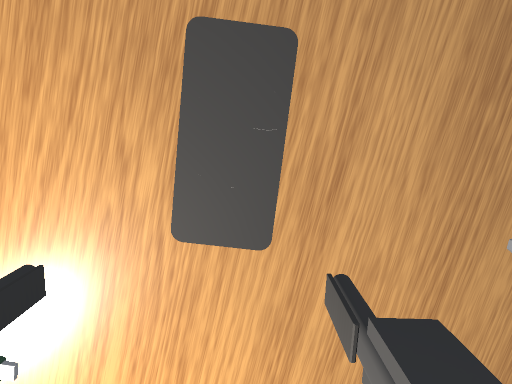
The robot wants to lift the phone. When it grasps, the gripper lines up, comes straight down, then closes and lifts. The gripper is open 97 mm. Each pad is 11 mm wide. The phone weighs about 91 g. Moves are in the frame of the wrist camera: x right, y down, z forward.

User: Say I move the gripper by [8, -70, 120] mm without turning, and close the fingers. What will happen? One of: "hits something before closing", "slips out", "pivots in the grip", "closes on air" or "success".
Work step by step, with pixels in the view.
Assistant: Open fingertips: [165, 137] and [300, 142]
Their height above the table: 6 mm
Way in: clear.
The fingers overlap it by 3 mm from their tips.
Width at the pads: 76 mm
Once gripped, the pads press on it about 5° from head-on.
Weight: about 91 g
Center of mass: [231, 140], 1 mm horizontally from the middle of where it's gripped
The pads can hold that.
Answer: success

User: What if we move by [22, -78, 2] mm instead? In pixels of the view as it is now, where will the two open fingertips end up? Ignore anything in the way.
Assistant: [112, 55] and [387, 67]

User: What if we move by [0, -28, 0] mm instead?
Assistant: [45, 198] and [325, 207]

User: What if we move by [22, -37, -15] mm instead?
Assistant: [85, 171] and [406, 182]

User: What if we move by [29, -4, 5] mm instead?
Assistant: [134, 266] and [401, 274]

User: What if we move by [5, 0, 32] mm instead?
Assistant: [102, 260] and [320, 267]
